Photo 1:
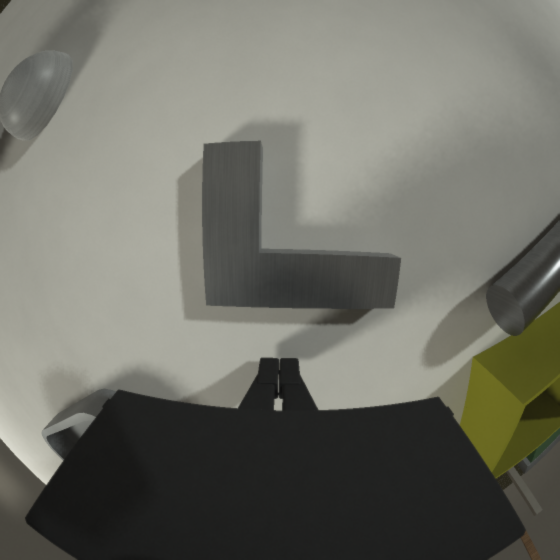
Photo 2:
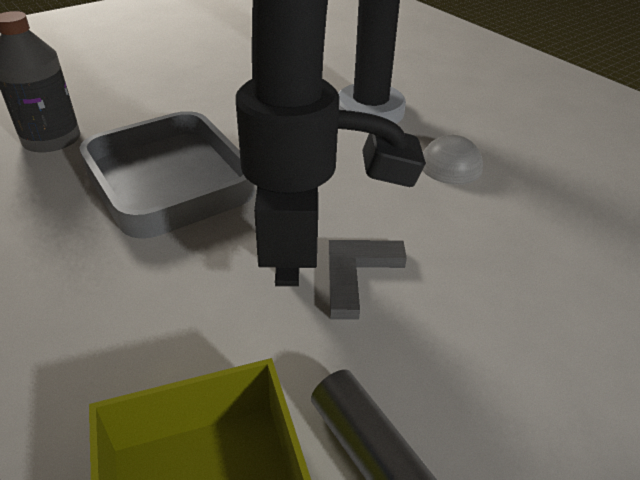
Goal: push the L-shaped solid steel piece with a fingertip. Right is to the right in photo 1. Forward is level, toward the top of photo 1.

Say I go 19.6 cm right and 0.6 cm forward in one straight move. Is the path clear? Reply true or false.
false
